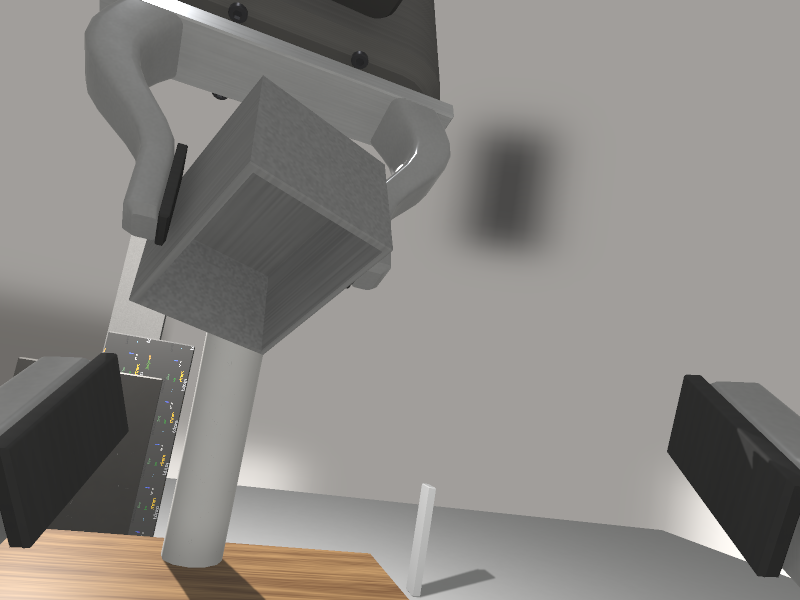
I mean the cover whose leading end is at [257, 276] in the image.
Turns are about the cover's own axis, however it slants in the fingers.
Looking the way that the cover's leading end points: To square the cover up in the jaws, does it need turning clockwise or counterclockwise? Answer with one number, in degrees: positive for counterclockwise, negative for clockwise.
-20
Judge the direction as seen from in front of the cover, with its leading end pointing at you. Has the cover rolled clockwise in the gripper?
Yes
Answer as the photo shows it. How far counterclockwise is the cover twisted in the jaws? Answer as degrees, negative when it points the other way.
-20
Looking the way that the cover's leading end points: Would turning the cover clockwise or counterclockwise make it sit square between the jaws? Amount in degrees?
Clockwise, 20 degrees
